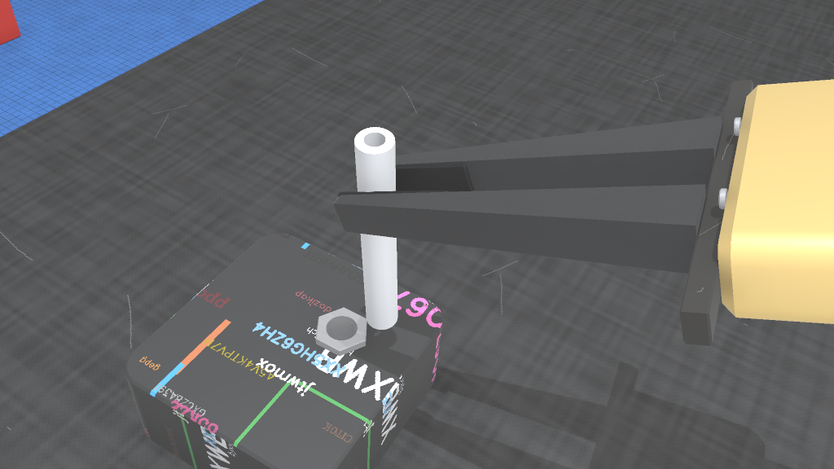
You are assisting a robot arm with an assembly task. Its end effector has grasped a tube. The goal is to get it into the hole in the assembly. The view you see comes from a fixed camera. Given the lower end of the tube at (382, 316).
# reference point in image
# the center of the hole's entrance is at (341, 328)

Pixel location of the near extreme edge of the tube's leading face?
(382, 329)
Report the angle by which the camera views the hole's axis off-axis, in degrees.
39.5 deg
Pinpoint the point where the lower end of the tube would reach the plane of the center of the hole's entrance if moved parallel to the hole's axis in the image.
(381, 335)
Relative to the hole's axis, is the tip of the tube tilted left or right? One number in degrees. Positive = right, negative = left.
3.1
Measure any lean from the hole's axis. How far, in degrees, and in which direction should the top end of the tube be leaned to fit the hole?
3.1° to the right
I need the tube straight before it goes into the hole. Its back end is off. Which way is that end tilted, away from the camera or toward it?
Toward the camera.
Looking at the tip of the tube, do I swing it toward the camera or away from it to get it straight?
Toward
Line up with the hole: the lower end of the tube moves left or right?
Left
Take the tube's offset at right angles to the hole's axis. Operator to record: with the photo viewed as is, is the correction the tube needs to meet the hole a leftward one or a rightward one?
Leftward
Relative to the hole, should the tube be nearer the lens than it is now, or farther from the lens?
Farther
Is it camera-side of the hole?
Yes.
